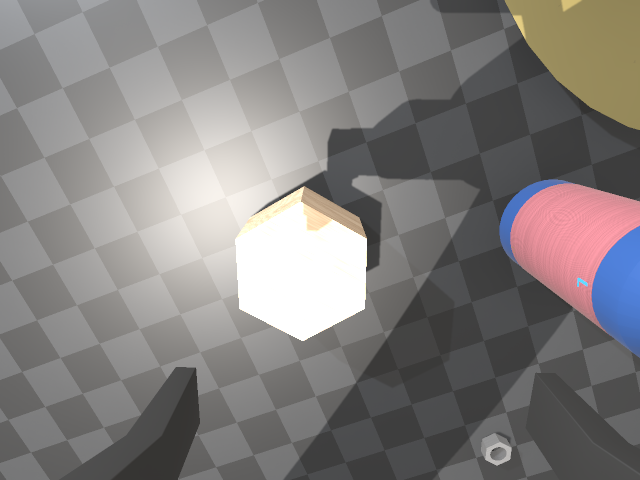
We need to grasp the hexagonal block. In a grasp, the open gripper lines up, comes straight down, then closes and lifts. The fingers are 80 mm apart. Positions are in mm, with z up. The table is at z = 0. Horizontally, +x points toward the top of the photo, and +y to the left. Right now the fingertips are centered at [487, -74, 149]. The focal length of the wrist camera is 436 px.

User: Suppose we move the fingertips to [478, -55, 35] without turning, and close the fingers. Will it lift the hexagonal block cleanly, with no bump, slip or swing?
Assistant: Yes

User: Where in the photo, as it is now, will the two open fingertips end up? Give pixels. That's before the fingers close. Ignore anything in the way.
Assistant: [223, 269] and [383, 271]

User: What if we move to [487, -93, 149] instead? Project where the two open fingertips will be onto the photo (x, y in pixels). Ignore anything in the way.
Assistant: [277, 396] and [609, 401]

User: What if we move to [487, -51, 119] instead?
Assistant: [148, 334] and [408, 338]

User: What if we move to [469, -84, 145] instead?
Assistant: [243, 444] and [548, 449]

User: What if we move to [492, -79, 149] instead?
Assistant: [214, 377] and [551, 382]

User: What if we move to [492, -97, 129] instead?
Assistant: [295, 338] and [578, 342]

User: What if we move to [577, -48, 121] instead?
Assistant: [93, 12] and [417, 18]

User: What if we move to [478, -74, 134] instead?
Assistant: [215, 390] and [500, 394]
